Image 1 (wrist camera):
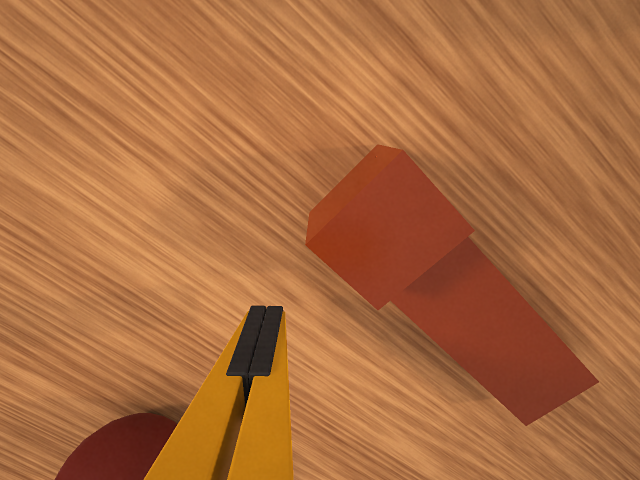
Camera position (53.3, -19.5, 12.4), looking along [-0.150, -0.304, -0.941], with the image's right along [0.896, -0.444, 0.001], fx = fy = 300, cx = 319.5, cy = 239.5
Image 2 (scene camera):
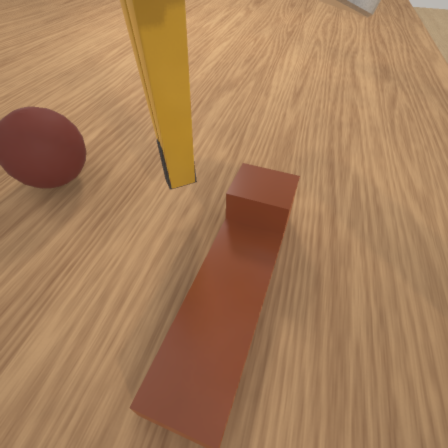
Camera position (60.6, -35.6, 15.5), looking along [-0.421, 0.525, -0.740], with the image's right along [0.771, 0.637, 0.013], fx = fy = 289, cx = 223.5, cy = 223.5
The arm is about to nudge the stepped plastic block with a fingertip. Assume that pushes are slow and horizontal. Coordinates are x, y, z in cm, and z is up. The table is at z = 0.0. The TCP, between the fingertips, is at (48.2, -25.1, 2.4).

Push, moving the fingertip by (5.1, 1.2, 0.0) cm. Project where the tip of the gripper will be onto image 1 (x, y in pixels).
(376, 247)

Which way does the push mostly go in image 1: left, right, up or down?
right

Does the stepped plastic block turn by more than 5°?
Yes.
